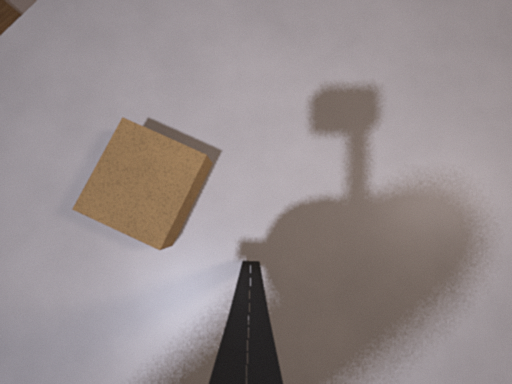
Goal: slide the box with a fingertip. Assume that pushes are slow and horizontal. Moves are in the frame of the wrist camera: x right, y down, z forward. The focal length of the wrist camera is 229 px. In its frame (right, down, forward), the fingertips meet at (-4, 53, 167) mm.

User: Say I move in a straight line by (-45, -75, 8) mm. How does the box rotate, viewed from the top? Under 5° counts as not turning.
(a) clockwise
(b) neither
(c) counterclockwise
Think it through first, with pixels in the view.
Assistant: The push goes from (250, 264) to (192, 162).
In the view, it goes mostly up.
The center of mass is at (148, 184). Projected to the push's height, it's at (152, 185).
The push's line passes right of the center of mass.
Pushing up, right of the center of mass, turns it counterclockwise.
Answer: c
